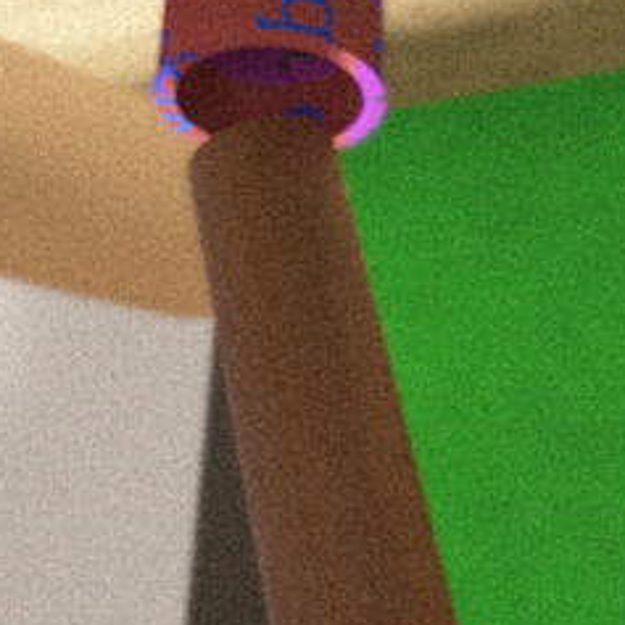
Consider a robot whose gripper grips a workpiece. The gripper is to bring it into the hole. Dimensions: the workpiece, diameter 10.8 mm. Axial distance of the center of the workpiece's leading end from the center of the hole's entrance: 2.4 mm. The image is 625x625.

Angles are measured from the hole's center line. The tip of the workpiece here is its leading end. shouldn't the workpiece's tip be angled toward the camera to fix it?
yes
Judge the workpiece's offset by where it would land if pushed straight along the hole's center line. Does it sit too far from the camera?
Yes.
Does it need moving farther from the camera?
No.
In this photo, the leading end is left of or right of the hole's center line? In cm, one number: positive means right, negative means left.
-0.04
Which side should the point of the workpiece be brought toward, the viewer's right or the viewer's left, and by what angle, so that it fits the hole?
The viewer's right, 12.7°
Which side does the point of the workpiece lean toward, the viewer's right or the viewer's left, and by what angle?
The viewer's left, 12.7°
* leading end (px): (261, 161)
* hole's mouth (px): (269, 101)
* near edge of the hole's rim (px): (272, 45)
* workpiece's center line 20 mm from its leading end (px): (319, 421)
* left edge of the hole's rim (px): (173, 96)
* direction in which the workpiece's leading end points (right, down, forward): [-0.20, -0.86, 0.47]
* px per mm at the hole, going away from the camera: 7.8
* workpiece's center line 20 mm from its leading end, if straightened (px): (249, 431)
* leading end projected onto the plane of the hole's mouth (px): (262, 132)
